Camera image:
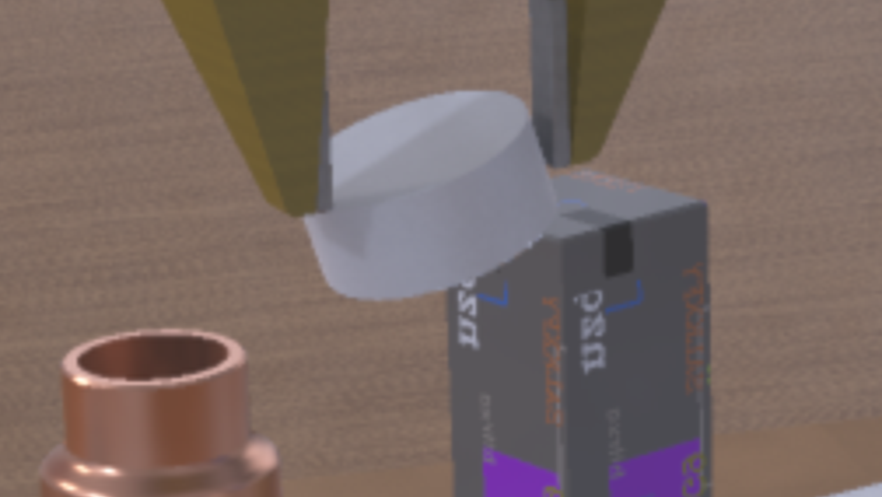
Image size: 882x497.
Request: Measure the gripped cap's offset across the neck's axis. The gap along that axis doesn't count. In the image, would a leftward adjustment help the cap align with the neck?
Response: Yes
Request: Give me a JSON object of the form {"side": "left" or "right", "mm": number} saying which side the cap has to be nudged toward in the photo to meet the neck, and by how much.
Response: {"side": "left", "mm": 31.5}
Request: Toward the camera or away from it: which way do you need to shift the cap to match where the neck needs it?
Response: Toward
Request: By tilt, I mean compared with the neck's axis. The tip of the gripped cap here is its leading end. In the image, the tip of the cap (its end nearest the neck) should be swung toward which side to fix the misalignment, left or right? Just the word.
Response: left
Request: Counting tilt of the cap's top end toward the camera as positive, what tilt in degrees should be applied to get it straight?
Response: -7.0°
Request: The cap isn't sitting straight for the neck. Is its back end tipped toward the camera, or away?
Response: Toward
